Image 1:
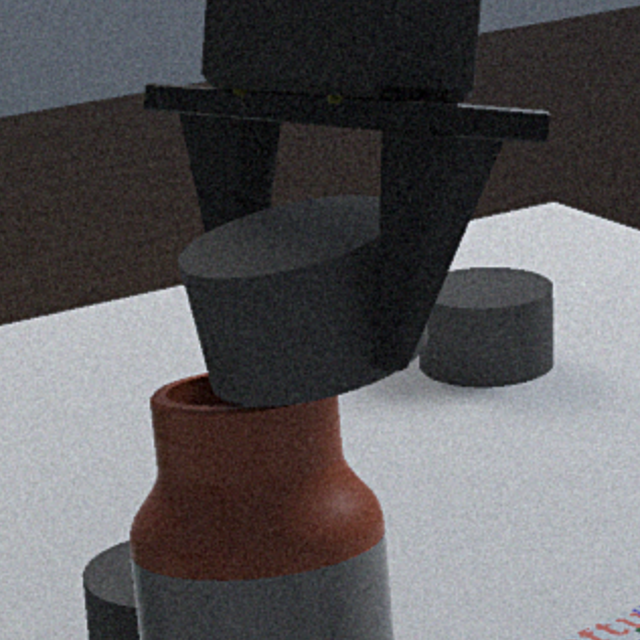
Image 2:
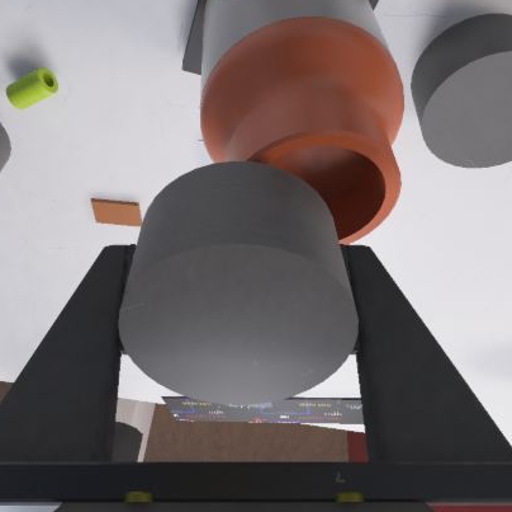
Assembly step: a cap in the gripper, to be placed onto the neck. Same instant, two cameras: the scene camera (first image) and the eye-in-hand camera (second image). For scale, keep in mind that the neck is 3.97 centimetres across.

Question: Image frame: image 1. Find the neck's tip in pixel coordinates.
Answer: (242, 387)

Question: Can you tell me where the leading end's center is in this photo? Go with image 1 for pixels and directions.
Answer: (319, 360)

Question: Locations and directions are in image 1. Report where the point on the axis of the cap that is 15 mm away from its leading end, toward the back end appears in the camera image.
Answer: (303, 292)

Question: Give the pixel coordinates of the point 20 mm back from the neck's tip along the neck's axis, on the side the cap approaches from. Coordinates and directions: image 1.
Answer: (233, 294)

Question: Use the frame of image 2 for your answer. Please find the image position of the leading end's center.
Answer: (237, 246)

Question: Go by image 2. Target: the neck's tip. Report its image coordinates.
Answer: (313, 201)

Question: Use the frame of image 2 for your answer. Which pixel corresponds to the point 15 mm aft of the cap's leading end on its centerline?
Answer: (237, 290)

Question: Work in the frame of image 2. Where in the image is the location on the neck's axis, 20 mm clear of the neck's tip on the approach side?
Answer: (325, 270)

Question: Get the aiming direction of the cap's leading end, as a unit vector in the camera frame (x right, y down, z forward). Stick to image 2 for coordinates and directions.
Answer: [0.03, -0.62, 0.78]

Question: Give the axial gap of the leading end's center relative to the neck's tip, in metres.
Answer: 0.0065

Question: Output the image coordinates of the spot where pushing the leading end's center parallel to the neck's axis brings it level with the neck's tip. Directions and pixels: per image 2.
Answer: (236, 225)

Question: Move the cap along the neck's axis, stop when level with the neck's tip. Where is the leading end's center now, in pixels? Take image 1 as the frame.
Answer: (322, 391)

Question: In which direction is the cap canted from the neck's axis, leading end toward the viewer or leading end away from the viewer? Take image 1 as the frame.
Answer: Away

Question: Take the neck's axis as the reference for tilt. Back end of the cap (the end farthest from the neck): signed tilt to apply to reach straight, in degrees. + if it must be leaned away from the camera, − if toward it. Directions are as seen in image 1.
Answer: 7°

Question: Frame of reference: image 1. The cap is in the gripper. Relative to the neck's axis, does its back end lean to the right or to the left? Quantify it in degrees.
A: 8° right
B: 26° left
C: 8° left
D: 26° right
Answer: C

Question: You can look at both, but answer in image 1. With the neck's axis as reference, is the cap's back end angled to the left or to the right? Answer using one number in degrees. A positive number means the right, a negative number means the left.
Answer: -8

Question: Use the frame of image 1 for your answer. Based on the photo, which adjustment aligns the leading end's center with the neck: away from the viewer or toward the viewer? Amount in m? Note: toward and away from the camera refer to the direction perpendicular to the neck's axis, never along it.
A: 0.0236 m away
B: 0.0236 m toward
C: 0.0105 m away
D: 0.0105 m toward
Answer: C

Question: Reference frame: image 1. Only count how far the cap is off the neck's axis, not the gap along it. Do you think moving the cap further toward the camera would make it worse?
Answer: Yes
